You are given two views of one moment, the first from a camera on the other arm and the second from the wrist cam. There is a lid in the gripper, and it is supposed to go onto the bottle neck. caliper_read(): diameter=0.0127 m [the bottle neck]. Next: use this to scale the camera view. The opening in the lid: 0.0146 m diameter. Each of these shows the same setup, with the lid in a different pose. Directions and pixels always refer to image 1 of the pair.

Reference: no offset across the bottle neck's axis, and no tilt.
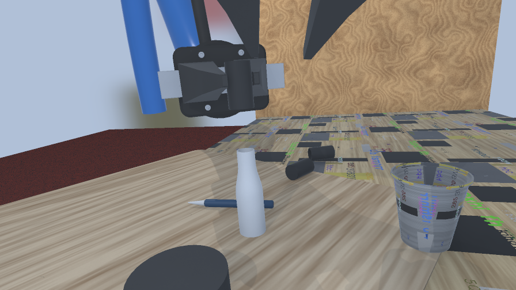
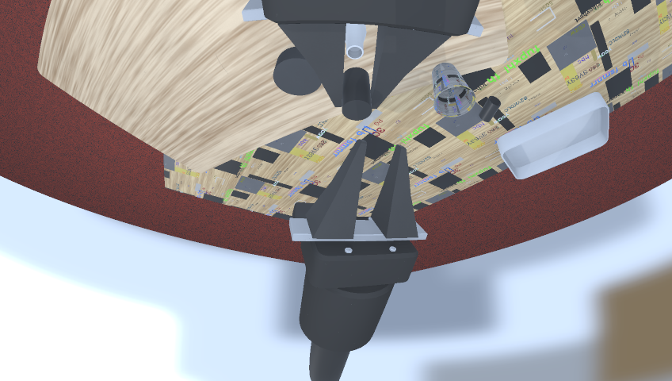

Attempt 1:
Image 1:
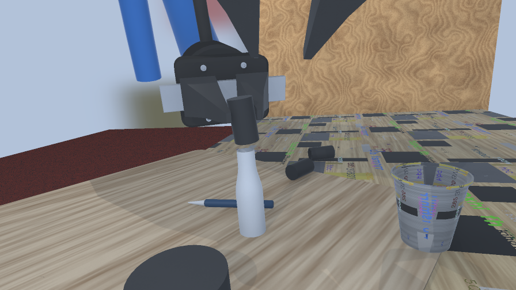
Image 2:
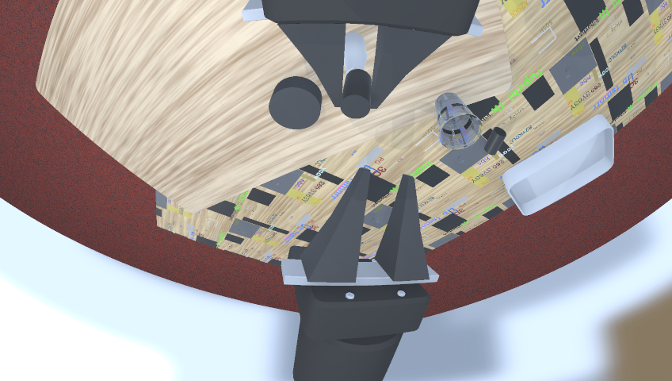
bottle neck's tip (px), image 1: (245, 150)
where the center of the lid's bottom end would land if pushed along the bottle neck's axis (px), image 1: (247, 149)
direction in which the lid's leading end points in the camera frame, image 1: [0.16, 0.94, 0.30]
